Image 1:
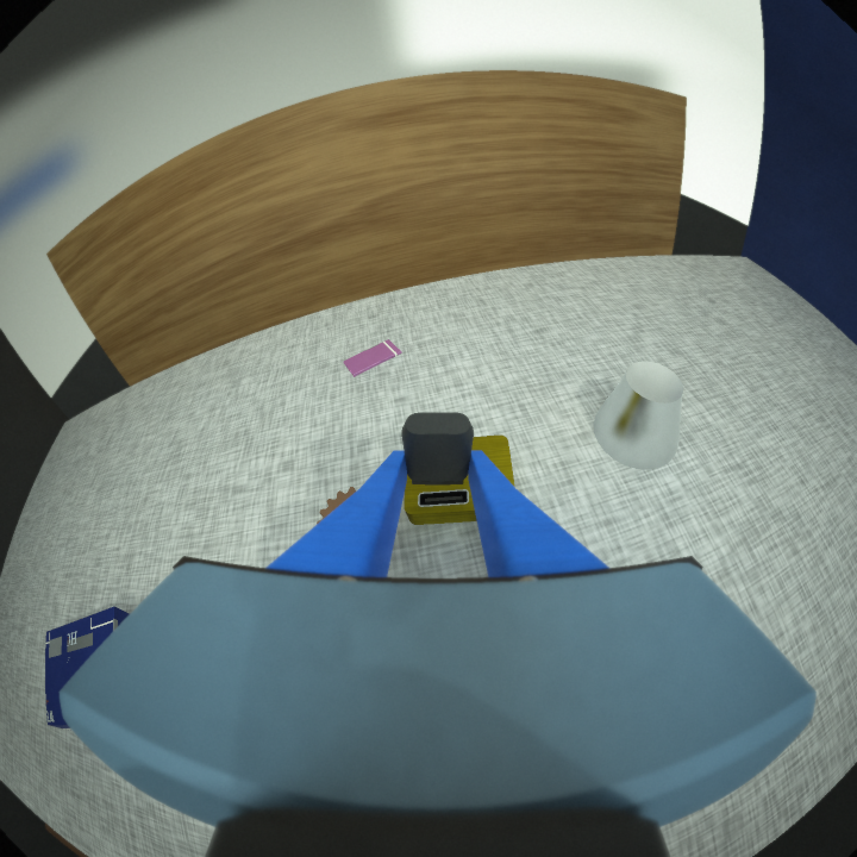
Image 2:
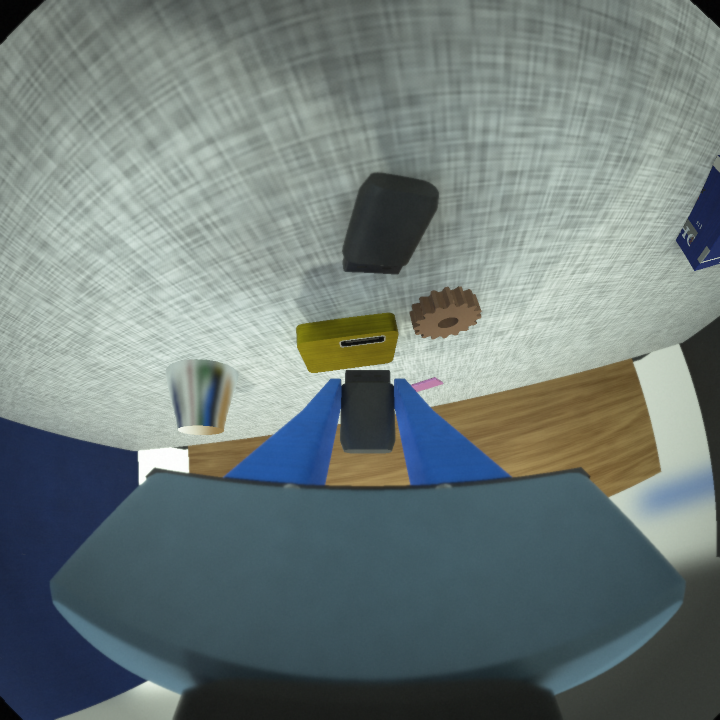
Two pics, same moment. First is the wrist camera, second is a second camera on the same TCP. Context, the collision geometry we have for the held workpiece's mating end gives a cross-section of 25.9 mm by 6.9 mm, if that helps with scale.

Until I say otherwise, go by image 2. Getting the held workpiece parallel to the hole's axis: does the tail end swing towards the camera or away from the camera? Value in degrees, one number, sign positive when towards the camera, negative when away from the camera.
-6
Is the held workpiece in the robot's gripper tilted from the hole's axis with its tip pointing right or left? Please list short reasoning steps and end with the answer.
Tip at [367, 372]
30 mm back along its center line: [367, 422]
If it were straight, that would be at [375, 422]
The difference has a component of 7.6 px left
At about 1.82 px/mm, that's 7.6 / 1.82 = 4.2 mm
Its tail end leans asin(4.2 / 30) = 8° that way, so its tip points right
Answer: right
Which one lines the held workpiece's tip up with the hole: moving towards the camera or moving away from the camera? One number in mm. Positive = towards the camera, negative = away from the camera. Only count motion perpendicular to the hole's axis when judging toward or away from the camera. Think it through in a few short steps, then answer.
Image 2: tip at [367, 372], hole at [362, 341]
Image 1: tip at [437, 478], hole at [443, 498]
Let g be the gap along the axis, d the offset away from image 2's camera, and s the offset to the right in image 2
s ≈ 0.1 mm
In image 2 it looks 18.3 mm out along the axis: 0.9 g + 0.44 d = 18.3
In image 1 it looks 10.1 mm out along the axis: 0.53 g + 0.84 d + 0.13 s = 10.1
Solving: g = 20.9 mm, d = -1.2 mm
Answer: -1.2
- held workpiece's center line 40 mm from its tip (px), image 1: [437, 432]
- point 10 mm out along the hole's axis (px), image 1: [440, 488]
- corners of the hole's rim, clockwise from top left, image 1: [419, 493], [467, 490], [467, 502], [419, 505]
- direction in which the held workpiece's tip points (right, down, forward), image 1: [0.00, 0.56, 0.83]
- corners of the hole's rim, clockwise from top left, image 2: [340, 341], [384, 335], [383, 341], [341, 346]
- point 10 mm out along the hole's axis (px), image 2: [365, 356]
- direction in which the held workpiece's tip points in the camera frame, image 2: [0.00, -0.90, 0.44]
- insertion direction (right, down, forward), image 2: [-0.14, -0.93, 0.35]
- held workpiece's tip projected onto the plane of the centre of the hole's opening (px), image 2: [362, 340]
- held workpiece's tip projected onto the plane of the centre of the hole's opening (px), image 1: [443, 499]
